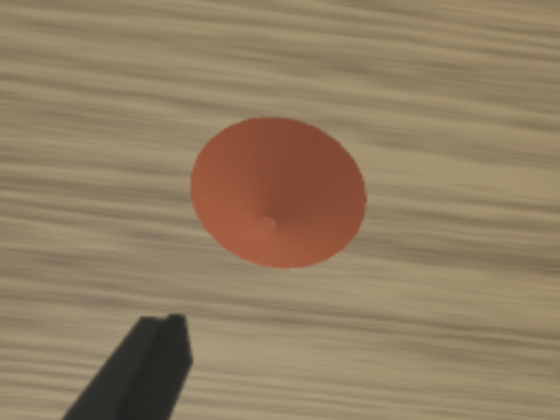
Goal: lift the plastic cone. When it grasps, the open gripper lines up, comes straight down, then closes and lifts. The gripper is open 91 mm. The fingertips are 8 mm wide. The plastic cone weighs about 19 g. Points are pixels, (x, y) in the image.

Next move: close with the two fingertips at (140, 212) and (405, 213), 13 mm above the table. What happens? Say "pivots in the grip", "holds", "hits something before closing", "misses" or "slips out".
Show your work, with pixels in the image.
Way in: clear.
The fingers overlap it by 6 mm from their tips.
They meet a corner or a slope.
That's too steep for friction to hold.
Answer: slips out
